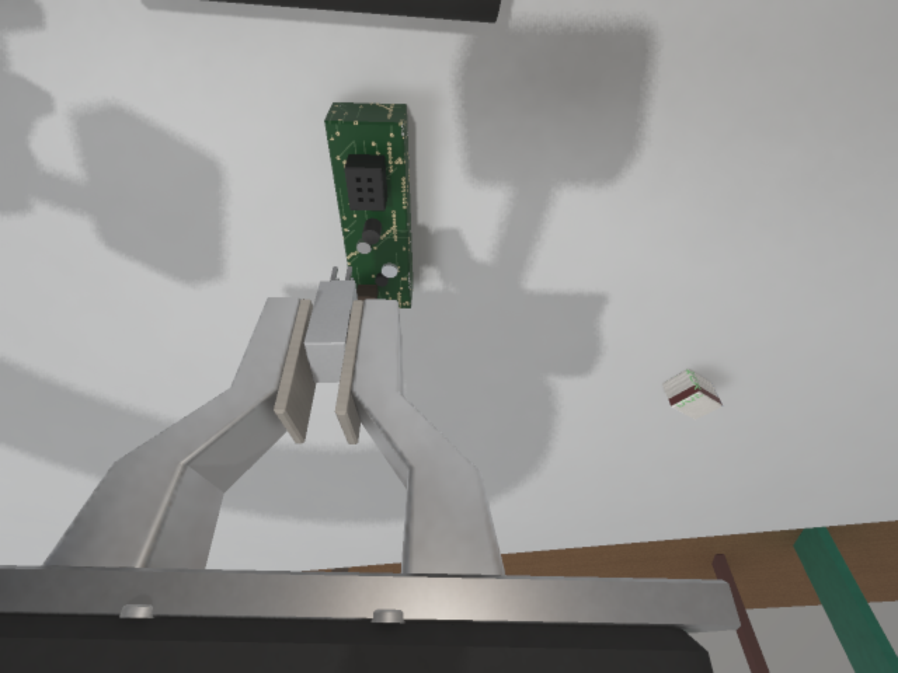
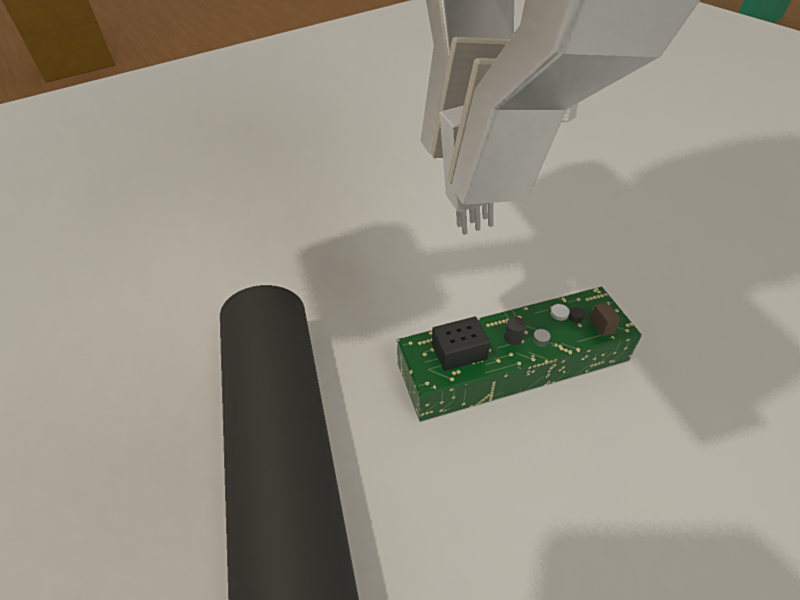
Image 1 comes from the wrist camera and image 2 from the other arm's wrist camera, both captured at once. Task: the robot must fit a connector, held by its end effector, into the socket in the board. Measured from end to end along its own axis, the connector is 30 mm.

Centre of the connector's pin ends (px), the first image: (344, 279)
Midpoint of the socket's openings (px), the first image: (365, 190)
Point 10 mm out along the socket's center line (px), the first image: (360, 207)
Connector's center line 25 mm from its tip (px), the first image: (331, 347)
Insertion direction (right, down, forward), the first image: [0.01, -0.71, 0.70]
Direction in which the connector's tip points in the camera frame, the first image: [-0.06, -0.64, 0.76]
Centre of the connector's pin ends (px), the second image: (475, 225)
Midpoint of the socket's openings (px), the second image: (461, 333)
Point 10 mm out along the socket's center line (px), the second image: (463, 312)
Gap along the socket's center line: 42.4 mm
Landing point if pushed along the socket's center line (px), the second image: (463, 332)
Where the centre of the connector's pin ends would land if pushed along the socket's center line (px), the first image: (366, 192)
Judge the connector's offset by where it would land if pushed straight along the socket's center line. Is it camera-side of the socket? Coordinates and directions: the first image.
No.
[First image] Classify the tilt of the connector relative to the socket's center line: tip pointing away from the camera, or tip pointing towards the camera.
Away
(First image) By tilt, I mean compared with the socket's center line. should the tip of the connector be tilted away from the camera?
no
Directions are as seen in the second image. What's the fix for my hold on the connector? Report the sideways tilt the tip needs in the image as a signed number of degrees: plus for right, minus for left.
-6°
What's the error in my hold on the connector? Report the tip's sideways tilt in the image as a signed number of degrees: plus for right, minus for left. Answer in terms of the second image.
6°
